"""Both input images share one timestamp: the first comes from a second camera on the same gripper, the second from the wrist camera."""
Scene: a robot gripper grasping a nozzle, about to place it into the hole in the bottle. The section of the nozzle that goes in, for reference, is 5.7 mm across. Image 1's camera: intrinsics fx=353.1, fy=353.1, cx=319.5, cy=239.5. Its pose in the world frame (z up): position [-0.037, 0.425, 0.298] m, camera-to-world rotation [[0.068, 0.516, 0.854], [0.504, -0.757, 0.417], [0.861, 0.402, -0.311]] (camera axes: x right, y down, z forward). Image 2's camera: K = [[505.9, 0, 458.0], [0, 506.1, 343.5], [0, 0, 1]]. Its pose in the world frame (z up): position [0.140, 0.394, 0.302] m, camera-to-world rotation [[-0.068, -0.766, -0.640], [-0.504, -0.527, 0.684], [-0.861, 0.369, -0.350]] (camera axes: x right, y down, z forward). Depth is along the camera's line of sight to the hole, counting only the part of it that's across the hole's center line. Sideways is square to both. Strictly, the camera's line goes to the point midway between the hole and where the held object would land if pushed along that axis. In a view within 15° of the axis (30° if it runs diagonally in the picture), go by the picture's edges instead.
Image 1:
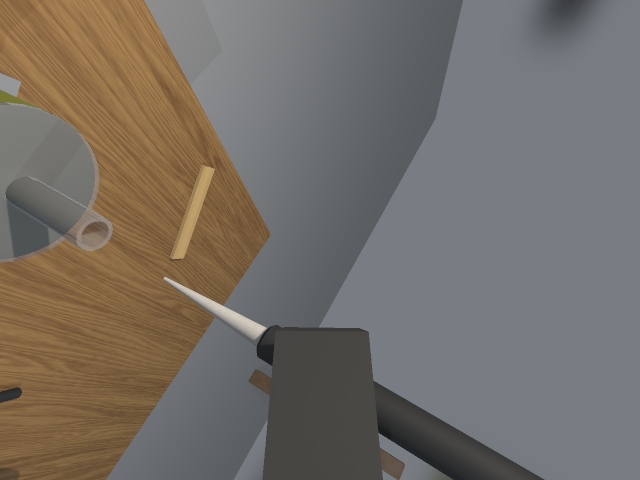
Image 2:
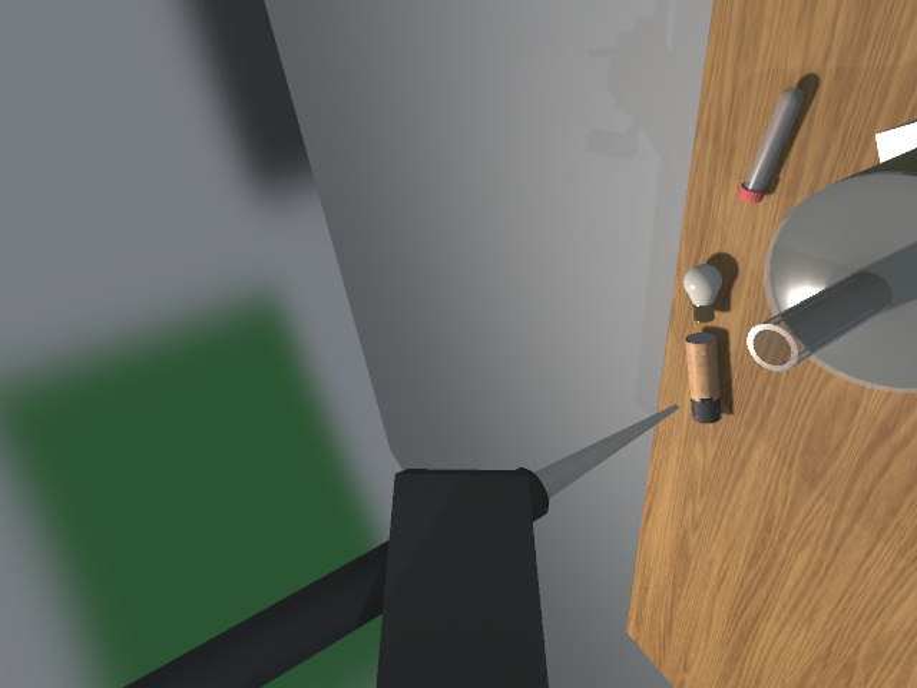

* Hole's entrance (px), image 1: (95, 234)
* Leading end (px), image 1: (164, 278)
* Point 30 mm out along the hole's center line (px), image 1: (160, 273)
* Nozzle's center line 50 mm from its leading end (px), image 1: (304, 363)
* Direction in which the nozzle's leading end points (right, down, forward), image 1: [-0.86, -0.40, 0.31]
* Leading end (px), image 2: (676, 406)
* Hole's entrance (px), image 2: (771, 347)
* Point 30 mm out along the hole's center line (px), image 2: (682, 398)
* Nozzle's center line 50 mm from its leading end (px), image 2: (480, 520)
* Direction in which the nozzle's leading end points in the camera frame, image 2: [0.86, -0.37, 0.35]
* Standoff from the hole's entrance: 32.6 mm
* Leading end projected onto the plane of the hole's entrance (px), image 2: (774, 350)
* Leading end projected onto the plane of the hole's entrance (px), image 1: (93, 235)

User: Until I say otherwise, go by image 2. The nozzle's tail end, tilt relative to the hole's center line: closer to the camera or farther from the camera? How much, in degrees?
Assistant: 0 degrees

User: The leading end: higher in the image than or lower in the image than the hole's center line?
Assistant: Lower

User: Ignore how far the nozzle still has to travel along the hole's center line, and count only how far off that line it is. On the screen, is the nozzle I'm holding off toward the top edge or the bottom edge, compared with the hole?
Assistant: bottom

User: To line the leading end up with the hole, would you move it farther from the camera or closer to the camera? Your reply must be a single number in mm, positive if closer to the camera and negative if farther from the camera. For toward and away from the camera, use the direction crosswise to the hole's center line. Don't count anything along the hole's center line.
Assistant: -0.2
